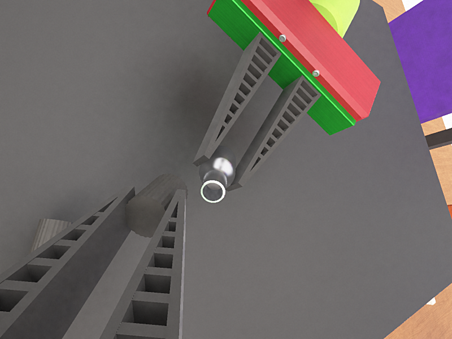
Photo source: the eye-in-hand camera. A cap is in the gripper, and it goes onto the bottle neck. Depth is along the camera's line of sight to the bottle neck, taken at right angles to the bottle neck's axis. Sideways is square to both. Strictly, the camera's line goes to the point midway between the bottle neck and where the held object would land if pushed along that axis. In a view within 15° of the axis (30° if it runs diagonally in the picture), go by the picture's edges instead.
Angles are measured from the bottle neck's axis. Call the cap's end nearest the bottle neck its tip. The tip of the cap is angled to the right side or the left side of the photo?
It is angled to the right side.
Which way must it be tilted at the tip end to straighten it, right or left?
left
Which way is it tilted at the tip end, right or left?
right
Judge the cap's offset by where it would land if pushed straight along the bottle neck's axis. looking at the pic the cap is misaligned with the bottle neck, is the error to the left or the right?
to the left
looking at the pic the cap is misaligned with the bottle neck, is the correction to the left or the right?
to the right
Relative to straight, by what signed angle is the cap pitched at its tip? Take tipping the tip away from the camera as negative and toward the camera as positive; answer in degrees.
-2°
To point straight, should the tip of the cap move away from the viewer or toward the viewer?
toward
